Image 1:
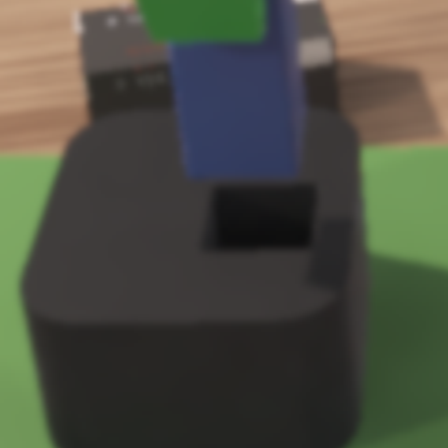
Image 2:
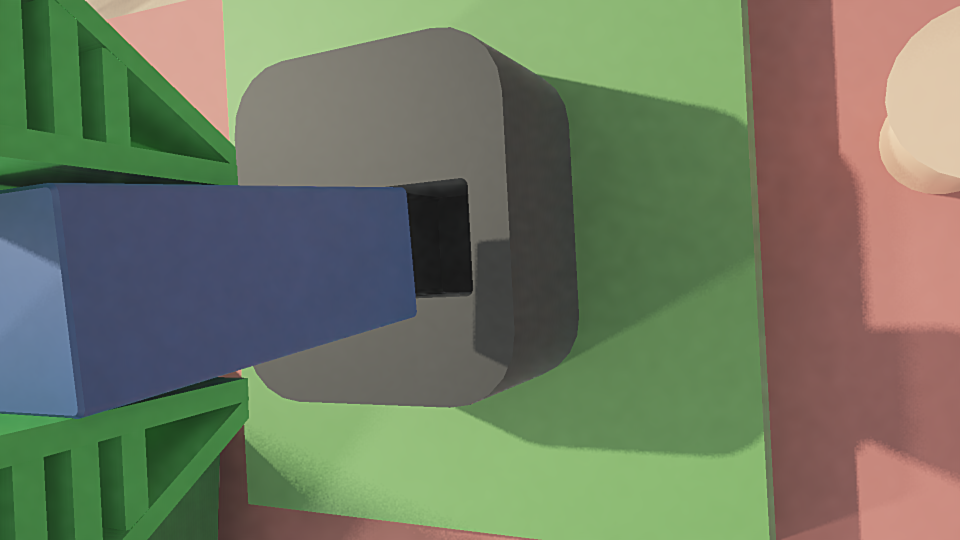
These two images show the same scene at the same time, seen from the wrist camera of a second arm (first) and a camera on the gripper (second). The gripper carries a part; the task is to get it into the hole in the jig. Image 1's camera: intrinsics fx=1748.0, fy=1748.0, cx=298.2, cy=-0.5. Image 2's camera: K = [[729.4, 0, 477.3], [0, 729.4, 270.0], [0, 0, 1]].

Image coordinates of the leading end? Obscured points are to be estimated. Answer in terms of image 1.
(247, 143)
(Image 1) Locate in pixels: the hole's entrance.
(260, 216)
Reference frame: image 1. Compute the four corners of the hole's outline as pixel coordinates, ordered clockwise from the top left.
(212, 185), (319, 183), (311, 250), (198, 251)
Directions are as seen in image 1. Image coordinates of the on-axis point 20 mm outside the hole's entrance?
(248, 111)
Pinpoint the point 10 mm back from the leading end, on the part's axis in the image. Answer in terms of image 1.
(241, 92)
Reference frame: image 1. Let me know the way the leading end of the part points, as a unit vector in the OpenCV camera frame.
[0.08, 0.83, 0.56]
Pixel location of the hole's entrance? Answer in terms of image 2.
(419, 240)
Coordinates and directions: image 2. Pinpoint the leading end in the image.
(358, 255)
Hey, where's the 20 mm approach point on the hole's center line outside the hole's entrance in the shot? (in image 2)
(339, 238)
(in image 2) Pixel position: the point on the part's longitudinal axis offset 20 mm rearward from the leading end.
(253, 270)
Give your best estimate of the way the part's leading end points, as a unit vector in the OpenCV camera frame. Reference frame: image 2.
[0.43, -0.10, 0.90]
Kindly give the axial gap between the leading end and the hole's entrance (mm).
15.6
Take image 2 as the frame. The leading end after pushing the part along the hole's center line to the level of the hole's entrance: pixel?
(418, 255)
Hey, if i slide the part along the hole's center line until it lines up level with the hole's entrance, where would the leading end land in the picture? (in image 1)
(257, 225)
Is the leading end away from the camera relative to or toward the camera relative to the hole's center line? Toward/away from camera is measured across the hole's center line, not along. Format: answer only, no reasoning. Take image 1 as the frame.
toward
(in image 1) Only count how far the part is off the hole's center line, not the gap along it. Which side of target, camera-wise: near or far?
Near.
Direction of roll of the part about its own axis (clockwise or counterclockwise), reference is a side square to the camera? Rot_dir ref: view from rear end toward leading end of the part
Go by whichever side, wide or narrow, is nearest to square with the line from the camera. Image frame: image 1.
clockwise
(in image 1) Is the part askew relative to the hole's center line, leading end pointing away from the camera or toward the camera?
away
